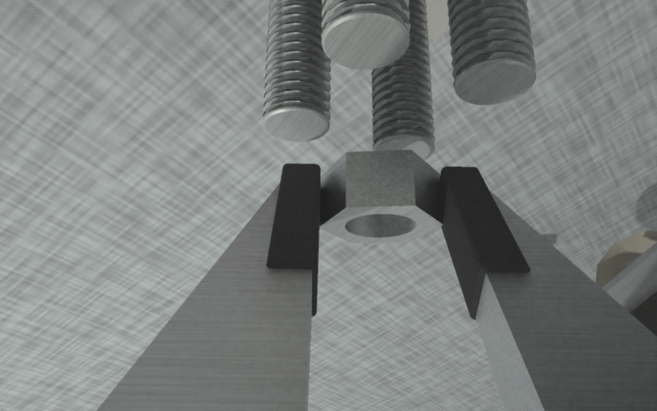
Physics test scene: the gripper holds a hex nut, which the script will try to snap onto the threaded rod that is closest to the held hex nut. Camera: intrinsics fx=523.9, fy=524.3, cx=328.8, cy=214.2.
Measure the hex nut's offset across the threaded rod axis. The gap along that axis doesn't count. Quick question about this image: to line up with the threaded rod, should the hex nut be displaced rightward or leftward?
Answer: It should be displaced rightward.
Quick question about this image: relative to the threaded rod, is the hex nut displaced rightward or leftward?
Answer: It's displaced leftward.
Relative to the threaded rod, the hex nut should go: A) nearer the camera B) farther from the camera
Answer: B
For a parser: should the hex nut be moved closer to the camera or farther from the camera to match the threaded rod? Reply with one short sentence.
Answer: It should be moved farther from the camera.
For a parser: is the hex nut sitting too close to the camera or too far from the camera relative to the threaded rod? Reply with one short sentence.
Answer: It is too close to the camera.
